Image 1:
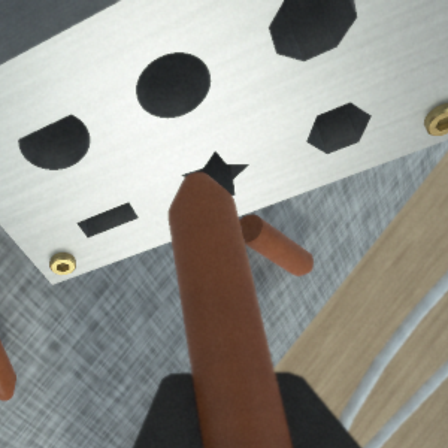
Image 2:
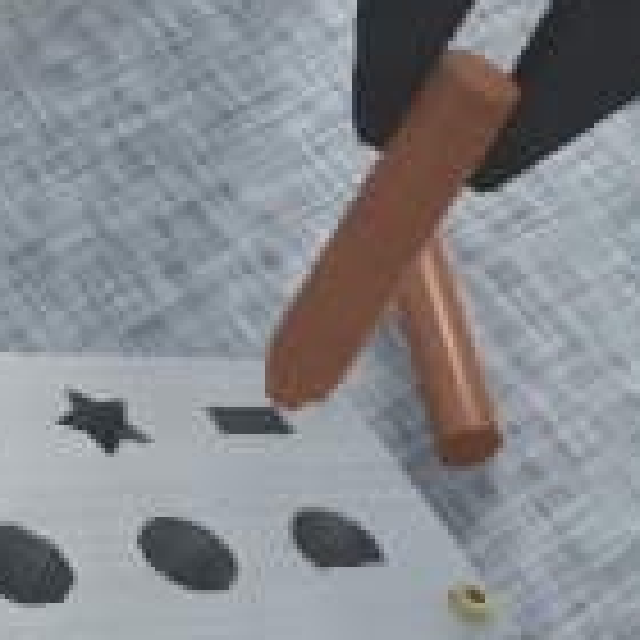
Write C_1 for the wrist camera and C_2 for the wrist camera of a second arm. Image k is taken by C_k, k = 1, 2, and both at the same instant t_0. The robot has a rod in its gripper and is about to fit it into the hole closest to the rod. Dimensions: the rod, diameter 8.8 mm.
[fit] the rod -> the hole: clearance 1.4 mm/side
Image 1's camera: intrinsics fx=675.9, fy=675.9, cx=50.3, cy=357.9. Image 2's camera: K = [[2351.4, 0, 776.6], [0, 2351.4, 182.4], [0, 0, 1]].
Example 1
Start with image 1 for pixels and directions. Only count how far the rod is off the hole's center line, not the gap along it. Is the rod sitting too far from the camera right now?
No
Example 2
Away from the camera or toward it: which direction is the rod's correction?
Away from the camera.
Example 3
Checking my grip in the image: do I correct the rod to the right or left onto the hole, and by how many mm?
Left, 0.7 mm
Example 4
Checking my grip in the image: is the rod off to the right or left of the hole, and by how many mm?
Right, 0.7 mm
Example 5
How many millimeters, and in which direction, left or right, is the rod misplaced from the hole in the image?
0.7 mm, right
